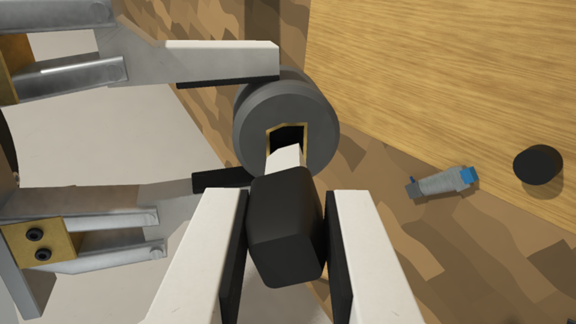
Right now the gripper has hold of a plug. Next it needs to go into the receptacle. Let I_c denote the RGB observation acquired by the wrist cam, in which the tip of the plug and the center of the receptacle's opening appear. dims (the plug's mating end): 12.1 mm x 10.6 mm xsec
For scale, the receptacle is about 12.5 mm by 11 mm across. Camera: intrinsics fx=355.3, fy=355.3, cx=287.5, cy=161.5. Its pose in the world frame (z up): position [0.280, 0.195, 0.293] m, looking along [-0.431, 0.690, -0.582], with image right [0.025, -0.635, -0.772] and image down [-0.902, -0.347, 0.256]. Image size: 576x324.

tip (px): (287, 164)
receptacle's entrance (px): (286, 144)
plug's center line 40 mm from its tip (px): (286, 262)
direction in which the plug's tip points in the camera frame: [0.01, -0.50, 0.87]
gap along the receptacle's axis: 8.7 mm
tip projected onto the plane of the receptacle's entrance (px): (284, 152)
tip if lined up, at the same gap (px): (290, 156)
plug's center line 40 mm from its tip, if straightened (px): (312, 254)

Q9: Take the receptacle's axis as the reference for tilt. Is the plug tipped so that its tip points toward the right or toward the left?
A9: Its tip points toward the right.

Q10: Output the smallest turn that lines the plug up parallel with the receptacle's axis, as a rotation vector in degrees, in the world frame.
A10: [8, 1, 2]

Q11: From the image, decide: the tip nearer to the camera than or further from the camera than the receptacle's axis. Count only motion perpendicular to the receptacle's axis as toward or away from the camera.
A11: further

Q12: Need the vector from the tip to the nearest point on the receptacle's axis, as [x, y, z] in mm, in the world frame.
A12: [2.8, -0.4, -0.5]

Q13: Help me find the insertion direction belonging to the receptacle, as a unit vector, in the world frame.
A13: [0.03, 0.85, -0.53]

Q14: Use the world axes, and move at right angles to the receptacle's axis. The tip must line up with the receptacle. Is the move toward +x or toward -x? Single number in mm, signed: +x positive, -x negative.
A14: 2.8

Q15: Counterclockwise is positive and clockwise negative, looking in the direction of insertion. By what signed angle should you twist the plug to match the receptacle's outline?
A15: -19°

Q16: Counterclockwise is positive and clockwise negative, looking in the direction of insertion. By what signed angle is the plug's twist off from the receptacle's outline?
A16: +19°
